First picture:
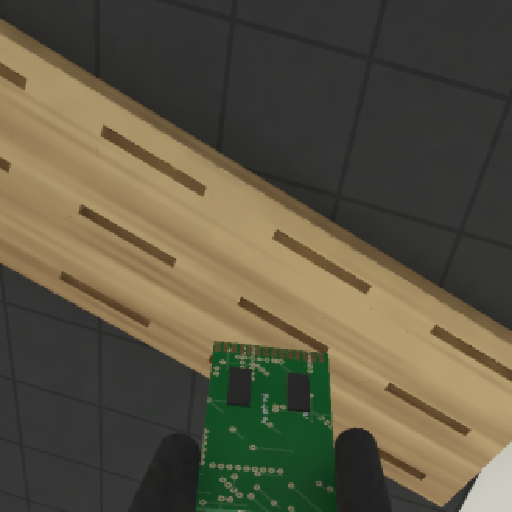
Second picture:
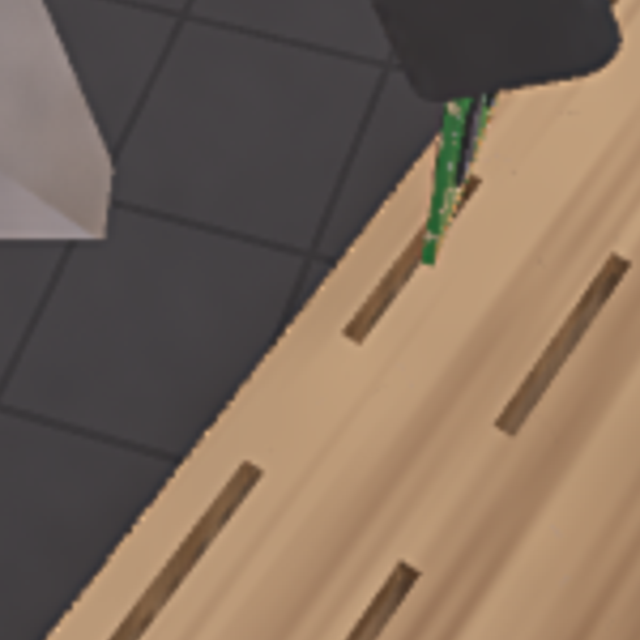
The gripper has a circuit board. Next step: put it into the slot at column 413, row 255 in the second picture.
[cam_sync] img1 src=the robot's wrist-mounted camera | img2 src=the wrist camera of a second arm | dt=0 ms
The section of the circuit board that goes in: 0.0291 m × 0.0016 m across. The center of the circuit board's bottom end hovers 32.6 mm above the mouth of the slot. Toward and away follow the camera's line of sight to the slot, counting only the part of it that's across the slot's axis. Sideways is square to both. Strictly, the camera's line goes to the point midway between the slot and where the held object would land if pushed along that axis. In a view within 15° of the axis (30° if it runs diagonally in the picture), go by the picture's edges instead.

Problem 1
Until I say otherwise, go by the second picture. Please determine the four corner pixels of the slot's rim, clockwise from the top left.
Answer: [464, 170], [483, 180], [360, 345], [340, 333]
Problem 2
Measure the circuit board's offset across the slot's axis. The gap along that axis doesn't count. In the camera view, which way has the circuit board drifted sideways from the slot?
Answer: To the right
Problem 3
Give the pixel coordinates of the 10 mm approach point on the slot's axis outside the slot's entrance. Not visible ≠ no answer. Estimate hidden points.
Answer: [408, 221]
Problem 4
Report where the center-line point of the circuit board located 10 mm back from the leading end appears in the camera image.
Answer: [469, 126]
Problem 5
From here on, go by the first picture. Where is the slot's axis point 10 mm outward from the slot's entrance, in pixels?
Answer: [314, 278]
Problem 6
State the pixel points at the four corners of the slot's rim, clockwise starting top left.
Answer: [276, 228], [371, 286], [366, 294], [271, 238]
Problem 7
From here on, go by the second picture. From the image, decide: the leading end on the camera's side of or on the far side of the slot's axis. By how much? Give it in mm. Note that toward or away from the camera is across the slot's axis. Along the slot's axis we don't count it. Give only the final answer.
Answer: Camera's side, 8.1 mm
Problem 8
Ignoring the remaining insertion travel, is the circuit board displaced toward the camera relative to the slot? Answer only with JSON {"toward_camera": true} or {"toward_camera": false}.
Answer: {"toward_camera": true}
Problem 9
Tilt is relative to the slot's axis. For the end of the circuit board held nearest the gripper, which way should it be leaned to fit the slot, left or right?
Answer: left
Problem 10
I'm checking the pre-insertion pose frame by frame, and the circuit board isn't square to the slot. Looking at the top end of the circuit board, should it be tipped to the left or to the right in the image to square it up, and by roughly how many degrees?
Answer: To the left, about 11°
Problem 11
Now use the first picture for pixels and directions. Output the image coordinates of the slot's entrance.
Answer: [322, 262]
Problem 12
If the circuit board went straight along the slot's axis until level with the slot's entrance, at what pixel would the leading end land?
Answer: [300, 288]
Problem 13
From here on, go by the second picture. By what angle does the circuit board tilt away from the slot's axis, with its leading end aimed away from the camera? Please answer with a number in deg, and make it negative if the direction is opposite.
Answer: -12
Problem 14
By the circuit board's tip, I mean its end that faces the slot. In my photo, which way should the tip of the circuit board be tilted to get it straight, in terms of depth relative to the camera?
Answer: Away from the camera
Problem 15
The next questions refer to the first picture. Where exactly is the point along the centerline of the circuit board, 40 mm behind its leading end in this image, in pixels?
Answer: [268, 472]
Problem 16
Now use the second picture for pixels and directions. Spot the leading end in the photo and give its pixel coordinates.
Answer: [460, 182]
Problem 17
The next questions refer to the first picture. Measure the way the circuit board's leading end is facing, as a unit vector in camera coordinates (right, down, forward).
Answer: [-0.02, -0.74, 0.67]
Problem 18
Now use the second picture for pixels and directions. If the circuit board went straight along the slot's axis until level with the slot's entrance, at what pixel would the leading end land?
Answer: [471, 299]
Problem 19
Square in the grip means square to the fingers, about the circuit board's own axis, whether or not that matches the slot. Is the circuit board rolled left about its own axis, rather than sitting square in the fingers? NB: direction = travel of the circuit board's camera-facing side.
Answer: Yes
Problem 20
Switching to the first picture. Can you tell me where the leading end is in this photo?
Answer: [271, 349]
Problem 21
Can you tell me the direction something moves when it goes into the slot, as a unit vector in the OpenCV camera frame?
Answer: [0.21, -0.62, 0.75]
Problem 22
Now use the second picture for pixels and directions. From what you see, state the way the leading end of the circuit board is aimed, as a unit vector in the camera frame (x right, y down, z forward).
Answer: [-0.14, 0.73, 0.67]
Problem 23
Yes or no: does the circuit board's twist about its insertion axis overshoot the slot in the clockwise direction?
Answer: No
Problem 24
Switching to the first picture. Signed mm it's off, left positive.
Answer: 2.3 mm
